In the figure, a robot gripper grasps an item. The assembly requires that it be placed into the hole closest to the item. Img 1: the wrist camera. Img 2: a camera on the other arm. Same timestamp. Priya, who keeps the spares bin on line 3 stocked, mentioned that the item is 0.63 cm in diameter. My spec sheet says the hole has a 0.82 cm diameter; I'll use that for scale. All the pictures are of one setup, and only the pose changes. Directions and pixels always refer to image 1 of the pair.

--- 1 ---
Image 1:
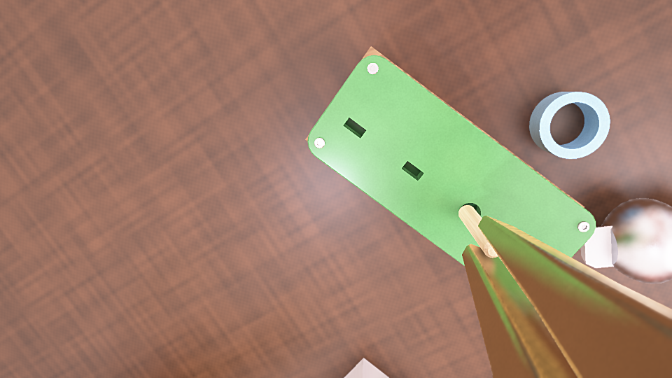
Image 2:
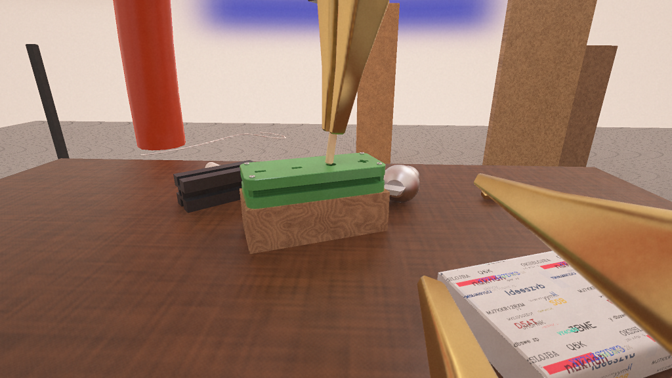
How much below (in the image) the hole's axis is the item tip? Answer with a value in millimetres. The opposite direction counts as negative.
-0.7

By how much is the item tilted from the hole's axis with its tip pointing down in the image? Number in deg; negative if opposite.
-5
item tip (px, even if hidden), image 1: (465, 211)
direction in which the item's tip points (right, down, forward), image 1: [0.00, -0.31, 0.95]

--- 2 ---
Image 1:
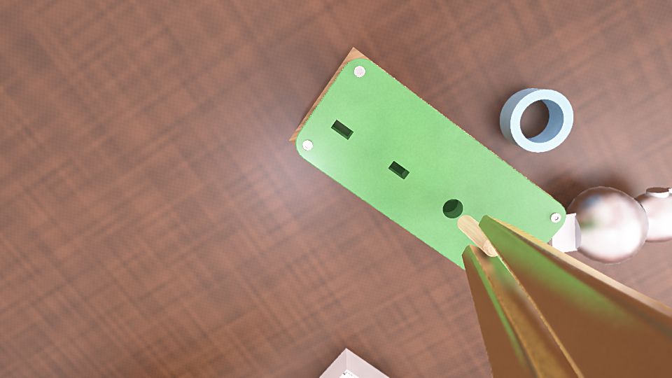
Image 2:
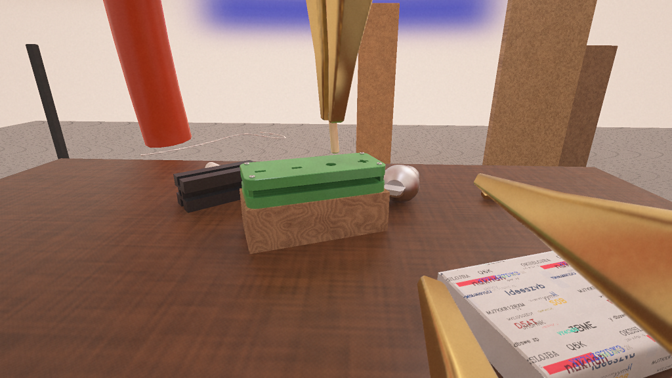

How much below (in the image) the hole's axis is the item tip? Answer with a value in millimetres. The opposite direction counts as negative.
2.5

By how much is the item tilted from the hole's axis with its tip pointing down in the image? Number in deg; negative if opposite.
6
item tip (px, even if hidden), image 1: (464, 222)
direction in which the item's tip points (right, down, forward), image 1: [0.00, -0.16, 0.99]
